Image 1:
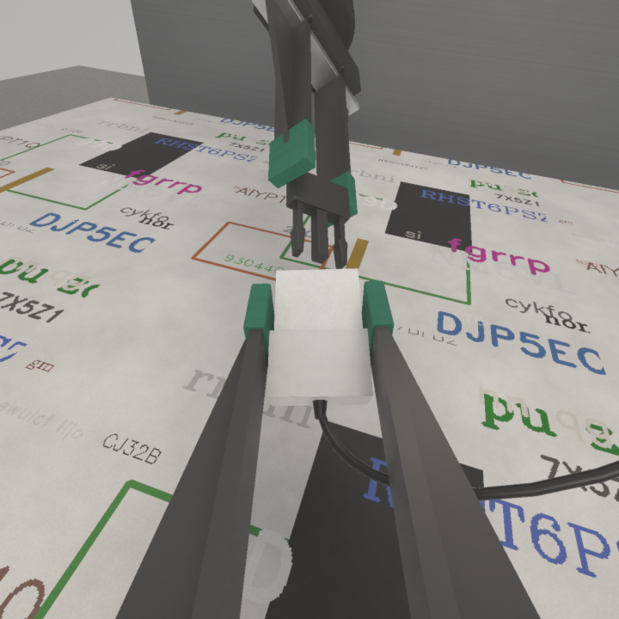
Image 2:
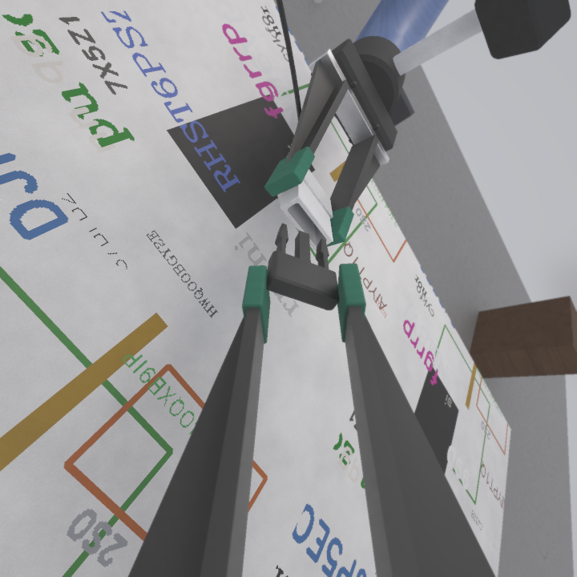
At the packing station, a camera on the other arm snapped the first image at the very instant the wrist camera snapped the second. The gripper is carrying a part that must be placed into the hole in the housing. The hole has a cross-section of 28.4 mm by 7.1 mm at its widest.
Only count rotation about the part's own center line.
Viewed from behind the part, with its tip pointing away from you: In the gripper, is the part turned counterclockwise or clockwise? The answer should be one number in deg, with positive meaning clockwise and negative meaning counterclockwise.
26
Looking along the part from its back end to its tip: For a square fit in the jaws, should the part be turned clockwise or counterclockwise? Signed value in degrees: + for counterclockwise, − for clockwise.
26
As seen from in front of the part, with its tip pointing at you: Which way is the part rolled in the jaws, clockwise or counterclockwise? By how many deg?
26° counterclockwise
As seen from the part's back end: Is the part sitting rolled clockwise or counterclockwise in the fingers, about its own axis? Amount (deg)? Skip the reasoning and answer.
26° clockwise
